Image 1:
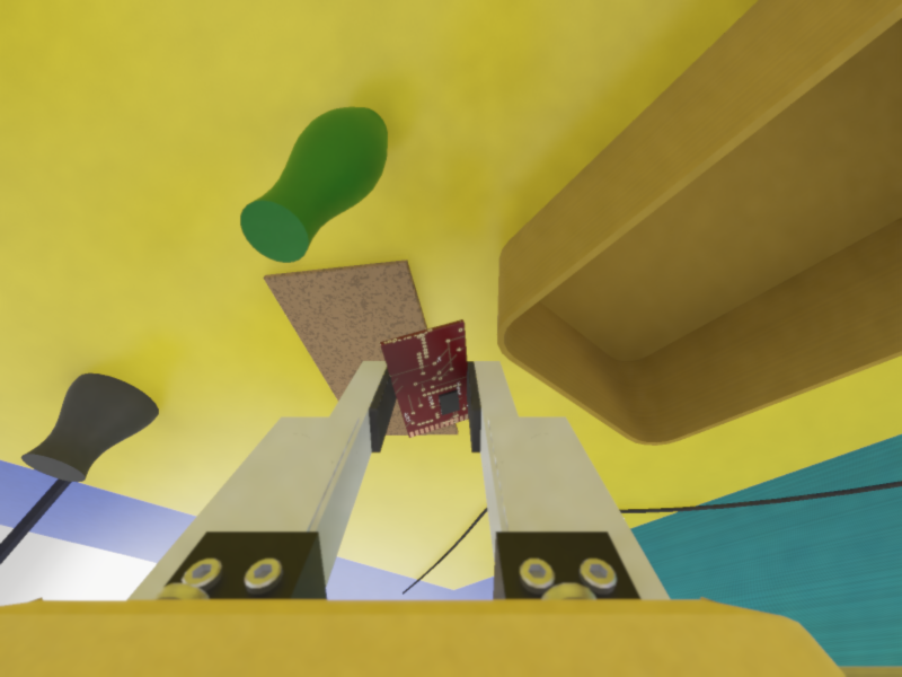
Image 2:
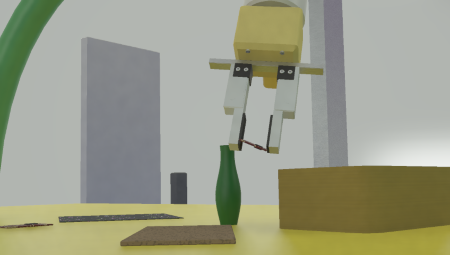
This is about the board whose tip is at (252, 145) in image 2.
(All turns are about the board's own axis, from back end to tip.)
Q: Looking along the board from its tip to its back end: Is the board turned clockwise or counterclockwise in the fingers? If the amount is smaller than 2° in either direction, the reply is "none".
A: clockwise

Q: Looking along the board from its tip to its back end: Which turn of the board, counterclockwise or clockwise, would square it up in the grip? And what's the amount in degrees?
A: counterclockwise, 18°

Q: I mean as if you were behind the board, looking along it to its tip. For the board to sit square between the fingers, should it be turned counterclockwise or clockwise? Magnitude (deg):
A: clockwise, 18°
